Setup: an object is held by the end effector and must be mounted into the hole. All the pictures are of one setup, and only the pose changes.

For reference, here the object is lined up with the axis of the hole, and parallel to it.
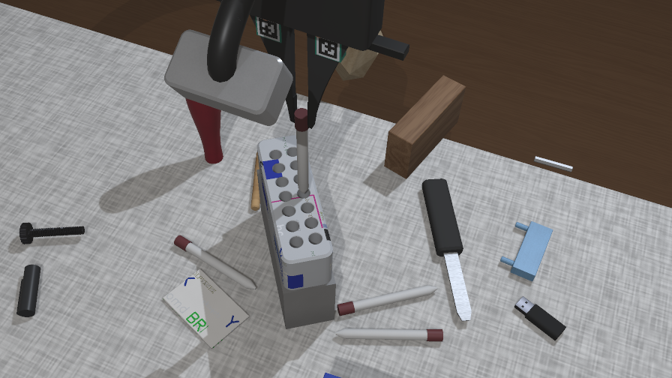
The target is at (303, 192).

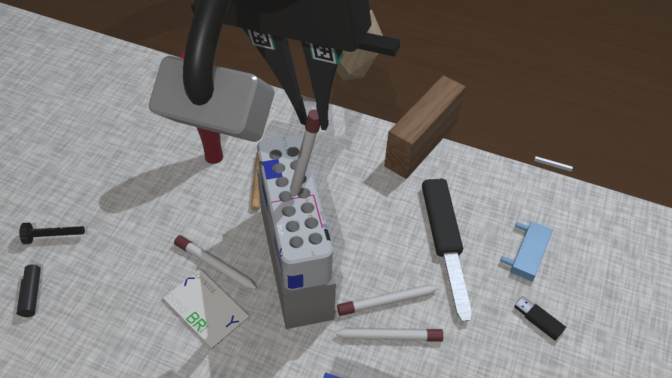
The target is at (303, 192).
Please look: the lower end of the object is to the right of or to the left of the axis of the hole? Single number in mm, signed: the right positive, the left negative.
-8
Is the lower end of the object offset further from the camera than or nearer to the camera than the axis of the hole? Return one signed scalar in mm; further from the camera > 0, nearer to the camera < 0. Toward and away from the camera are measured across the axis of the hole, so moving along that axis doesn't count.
-4
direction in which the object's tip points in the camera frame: [-0.21, 0.62, 0.75]

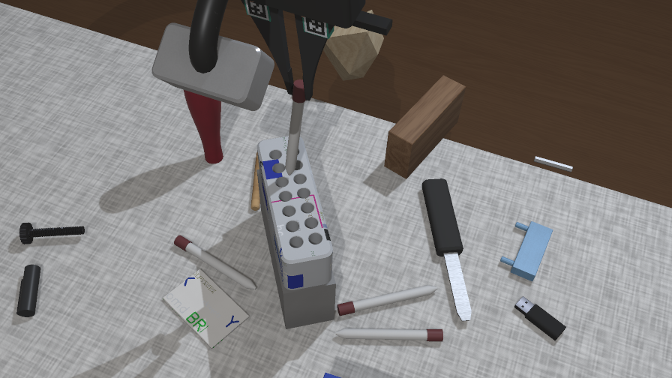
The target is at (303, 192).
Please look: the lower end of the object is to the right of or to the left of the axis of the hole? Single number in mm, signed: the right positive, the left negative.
-10
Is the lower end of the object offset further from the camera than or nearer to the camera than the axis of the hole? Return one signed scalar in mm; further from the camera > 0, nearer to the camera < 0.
16
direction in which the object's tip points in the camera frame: [-0.13, 0.70, 0.70]

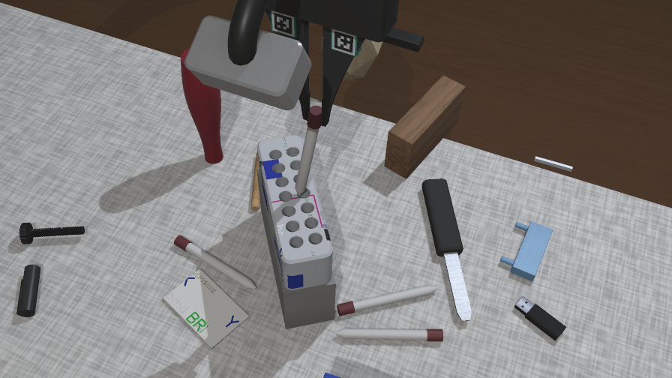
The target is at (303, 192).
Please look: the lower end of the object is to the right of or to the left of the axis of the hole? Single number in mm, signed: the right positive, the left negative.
-4
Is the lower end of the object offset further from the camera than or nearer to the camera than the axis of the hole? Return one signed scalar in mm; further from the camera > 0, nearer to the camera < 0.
-2
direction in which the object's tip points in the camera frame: [-0.17, 0.65, 0.74]
